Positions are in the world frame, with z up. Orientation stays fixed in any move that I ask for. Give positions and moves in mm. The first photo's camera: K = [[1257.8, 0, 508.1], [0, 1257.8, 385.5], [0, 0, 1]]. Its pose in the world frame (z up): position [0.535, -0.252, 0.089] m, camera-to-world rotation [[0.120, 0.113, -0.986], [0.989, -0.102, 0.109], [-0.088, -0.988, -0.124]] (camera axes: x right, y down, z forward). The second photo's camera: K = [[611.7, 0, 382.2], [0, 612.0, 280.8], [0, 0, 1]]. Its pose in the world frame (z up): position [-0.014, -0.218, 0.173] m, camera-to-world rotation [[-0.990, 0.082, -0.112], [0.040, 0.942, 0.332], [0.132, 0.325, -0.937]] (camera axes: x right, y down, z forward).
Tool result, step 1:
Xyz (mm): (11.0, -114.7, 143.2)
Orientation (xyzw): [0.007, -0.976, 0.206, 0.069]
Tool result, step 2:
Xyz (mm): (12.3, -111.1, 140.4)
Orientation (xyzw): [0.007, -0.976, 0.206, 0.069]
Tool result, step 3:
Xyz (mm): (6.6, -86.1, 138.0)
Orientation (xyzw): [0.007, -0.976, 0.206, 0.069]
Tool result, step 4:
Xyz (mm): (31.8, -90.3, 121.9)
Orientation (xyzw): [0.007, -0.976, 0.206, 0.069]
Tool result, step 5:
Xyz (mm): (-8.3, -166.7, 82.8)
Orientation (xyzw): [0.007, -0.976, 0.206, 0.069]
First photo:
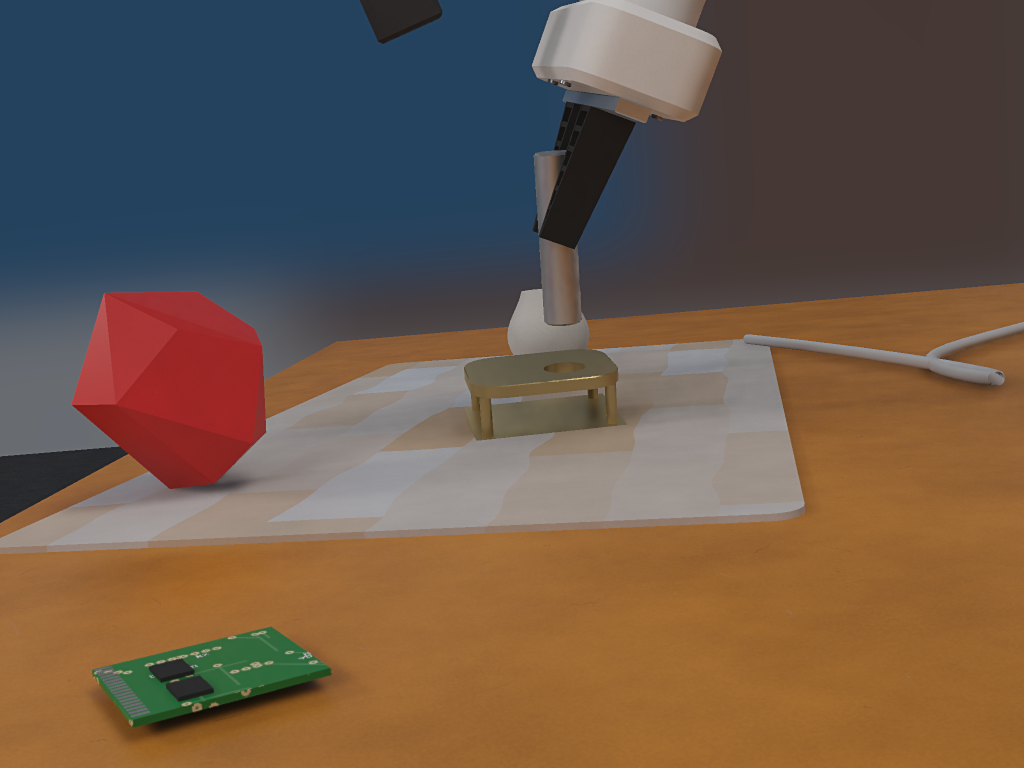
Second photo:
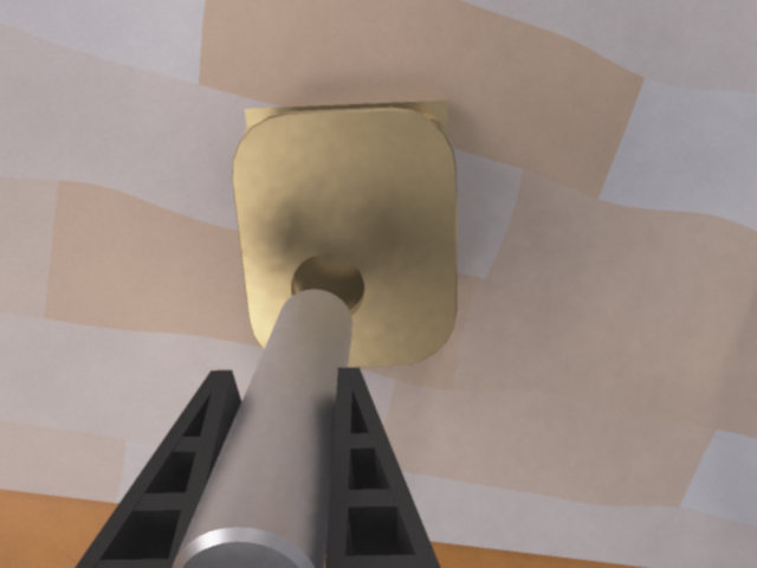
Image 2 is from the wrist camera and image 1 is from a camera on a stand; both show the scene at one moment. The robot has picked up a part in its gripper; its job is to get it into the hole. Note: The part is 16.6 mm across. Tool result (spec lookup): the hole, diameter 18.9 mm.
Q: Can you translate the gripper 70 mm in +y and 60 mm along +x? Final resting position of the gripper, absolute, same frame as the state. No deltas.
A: (51.7, -96.7, 82.8)
